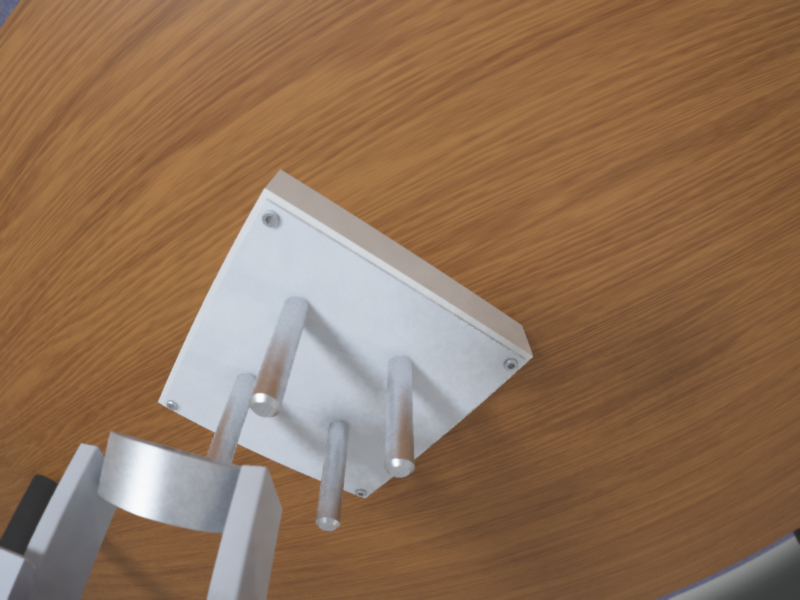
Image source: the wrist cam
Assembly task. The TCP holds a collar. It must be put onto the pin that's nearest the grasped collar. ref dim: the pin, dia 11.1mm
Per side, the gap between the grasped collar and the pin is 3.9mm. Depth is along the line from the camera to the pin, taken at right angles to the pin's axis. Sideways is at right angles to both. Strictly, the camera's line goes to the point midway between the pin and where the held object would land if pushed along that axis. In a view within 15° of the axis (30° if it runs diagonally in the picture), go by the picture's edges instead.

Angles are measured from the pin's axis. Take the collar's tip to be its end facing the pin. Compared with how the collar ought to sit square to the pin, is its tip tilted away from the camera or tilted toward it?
Toward it
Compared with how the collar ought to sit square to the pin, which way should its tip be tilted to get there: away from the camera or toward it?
Away from the camera
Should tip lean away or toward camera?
away
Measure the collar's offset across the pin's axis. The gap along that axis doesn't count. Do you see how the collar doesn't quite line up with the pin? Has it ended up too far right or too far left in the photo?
It's ended up too far left.
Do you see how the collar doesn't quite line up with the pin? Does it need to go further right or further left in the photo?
It needs to go further right.
